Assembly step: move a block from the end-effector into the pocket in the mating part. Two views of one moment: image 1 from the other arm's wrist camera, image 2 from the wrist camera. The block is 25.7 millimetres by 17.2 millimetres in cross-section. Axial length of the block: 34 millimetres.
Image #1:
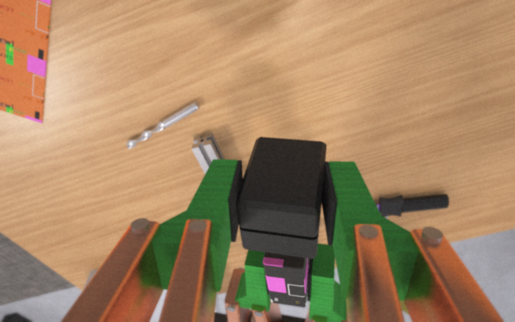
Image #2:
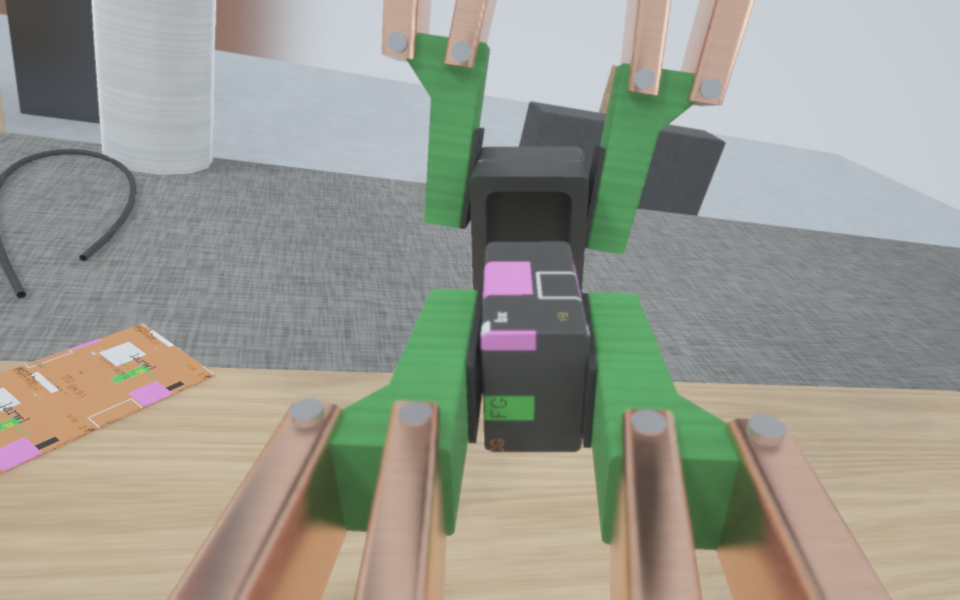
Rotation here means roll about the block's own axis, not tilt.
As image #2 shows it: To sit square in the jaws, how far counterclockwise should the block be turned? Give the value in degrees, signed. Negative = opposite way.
0.0
